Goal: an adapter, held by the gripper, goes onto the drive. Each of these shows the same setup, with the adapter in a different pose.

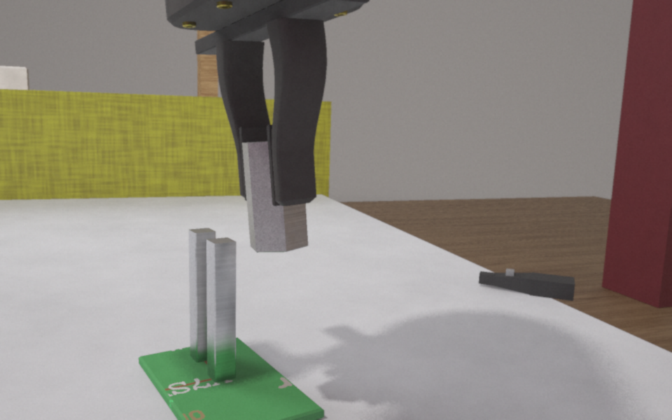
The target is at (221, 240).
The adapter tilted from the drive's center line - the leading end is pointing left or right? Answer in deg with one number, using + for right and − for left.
+4.7

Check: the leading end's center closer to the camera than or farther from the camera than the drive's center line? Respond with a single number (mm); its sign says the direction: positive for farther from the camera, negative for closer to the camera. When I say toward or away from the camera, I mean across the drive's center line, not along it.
-21

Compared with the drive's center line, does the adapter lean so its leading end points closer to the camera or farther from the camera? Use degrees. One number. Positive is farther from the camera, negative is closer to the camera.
-2.2
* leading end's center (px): (279, 246)

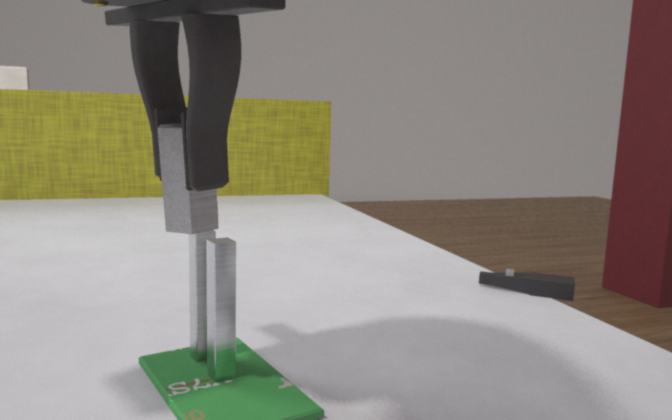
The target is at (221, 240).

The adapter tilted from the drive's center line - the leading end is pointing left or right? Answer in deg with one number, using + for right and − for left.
+2.9

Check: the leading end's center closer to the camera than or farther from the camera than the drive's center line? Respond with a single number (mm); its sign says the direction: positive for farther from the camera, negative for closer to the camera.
-4

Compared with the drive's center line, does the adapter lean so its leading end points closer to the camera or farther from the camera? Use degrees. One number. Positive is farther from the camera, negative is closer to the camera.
+4.4
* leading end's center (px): (193, 226)

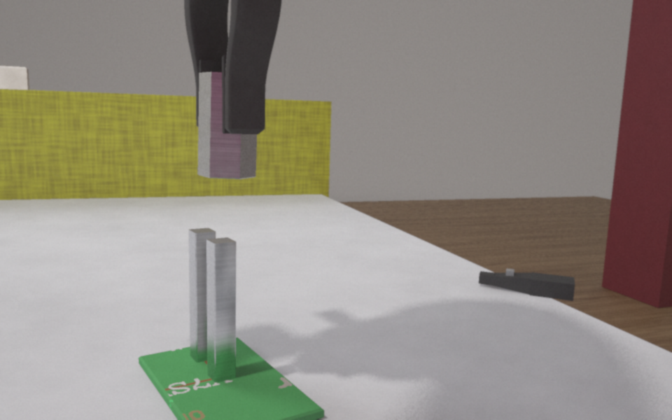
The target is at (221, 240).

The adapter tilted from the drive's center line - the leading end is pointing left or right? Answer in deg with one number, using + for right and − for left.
-1.3

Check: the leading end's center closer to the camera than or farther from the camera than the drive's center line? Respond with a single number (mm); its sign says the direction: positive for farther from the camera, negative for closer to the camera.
-1

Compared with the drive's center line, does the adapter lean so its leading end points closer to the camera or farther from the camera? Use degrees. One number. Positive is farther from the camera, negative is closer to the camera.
-0.1
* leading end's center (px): (226, 175)

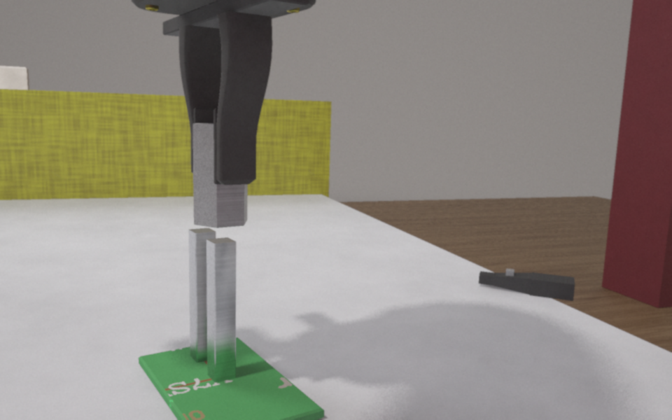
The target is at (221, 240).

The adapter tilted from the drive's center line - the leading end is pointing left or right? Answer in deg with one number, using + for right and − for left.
0.0

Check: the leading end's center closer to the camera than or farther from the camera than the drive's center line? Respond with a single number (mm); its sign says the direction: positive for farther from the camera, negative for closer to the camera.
0

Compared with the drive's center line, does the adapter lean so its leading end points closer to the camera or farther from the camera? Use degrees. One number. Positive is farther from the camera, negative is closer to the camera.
0.0
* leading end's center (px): (221, 222)
